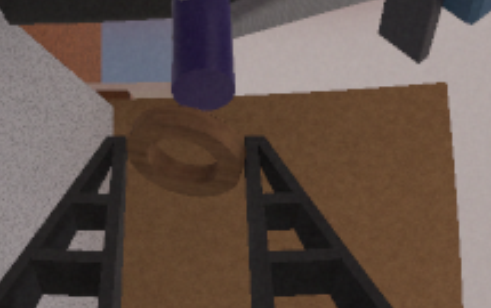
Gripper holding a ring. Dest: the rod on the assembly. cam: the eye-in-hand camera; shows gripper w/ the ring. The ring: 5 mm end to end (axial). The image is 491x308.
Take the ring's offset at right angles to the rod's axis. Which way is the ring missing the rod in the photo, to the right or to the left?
It's missing it to the left.
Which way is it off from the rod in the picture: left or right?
Left
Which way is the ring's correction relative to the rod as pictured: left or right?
Right
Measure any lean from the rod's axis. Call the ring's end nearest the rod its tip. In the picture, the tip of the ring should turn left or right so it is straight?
left
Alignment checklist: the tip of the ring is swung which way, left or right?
right
